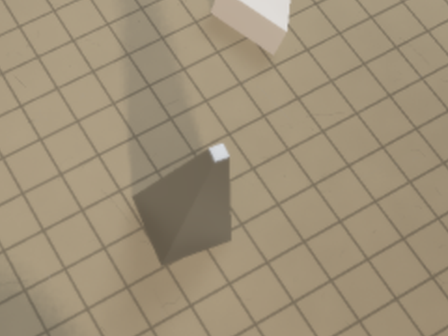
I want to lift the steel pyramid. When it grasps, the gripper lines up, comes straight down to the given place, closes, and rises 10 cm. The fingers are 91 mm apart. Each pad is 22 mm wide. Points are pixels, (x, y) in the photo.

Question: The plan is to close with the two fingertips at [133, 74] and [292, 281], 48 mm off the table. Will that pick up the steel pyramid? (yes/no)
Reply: yes
